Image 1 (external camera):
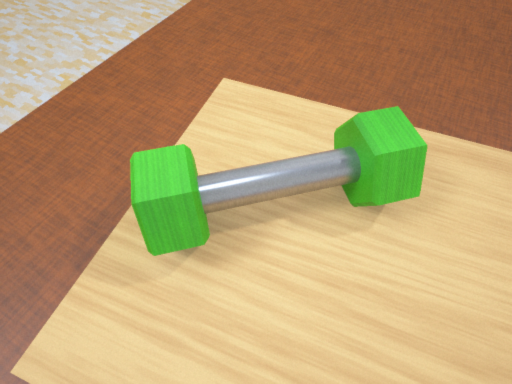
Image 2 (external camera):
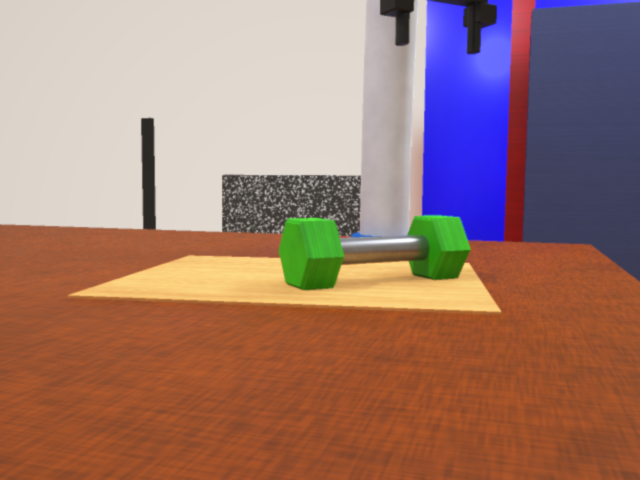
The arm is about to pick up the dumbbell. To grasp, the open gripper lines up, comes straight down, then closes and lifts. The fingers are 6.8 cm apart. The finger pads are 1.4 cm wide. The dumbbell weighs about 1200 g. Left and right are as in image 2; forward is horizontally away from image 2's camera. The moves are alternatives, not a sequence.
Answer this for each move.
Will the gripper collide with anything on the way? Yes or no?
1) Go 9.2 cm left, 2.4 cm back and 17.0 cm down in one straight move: Yes
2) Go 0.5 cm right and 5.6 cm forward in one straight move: No
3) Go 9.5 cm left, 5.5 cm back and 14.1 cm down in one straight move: No
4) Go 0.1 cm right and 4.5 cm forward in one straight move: No
